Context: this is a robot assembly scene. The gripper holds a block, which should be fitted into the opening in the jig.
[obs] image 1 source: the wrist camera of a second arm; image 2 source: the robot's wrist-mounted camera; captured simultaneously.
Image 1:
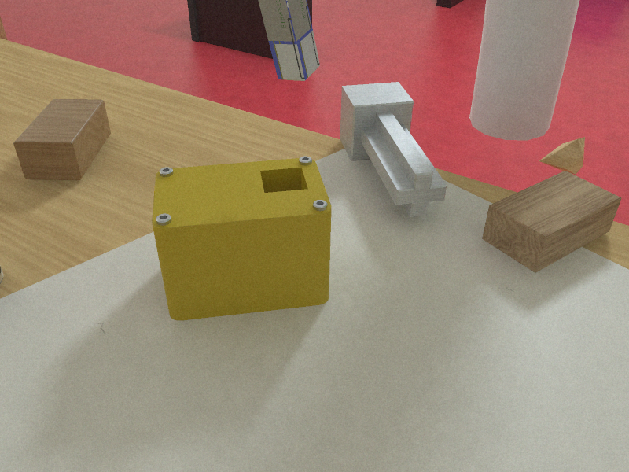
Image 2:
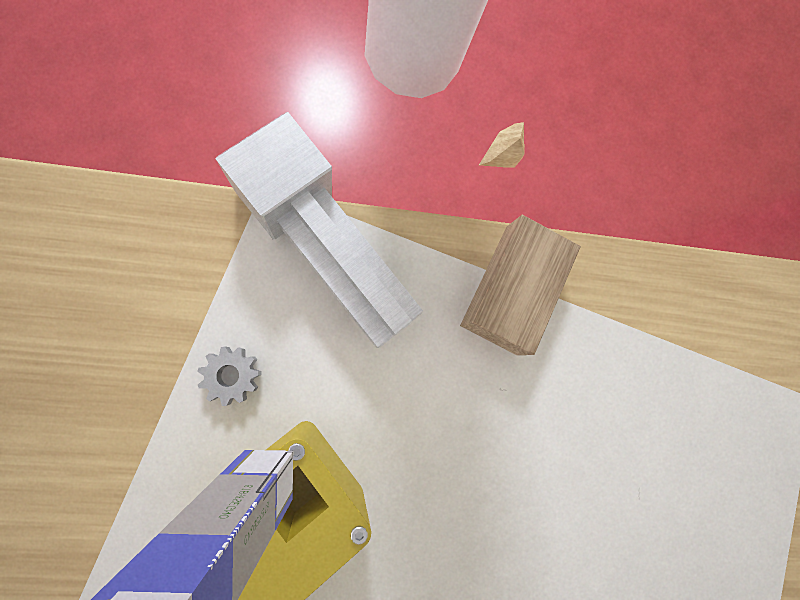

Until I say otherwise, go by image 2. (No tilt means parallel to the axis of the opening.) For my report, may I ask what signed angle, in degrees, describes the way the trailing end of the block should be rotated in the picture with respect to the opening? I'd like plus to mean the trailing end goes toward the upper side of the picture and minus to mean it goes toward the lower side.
+9°
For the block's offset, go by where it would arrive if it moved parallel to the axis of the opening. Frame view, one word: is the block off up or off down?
up
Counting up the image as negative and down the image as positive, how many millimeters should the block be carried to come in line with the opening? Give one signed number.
+22.8 mm
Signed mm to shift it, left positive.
-3.3 mm
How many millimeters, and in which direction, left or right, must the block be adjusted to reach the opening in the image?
3.3 mm, right
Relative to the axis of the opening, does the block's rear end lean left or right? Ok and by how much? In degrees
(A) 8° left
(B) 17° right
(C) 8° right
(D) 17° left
A
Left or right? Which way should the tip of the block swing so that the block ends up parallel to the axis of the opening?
left
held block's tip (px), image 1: (299, 73)
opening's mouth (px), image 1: (283, 179)
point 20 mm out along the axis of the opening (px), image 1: (282, 143)
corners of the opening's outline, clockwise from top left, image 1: (260, 170), (301, 167), (308, 189), (264, 192)
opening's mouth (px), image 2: (292, 503)
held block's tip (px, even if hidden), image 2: (269, 473)
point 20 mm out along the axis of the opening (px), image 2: (286, 521)
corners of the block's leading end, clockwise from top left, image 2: (248, 451), (291, 452), (290, 495), (247, 494)
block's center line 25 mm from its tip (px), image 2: (240, 512)
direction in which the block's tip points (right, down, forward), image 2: [0.01, 0.00, 1.00]
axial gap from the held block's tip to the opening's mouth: 46.2 mm
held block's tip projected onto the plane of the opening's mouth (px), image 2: (286, 446)
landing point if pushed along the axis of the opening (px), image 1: (300, 158)
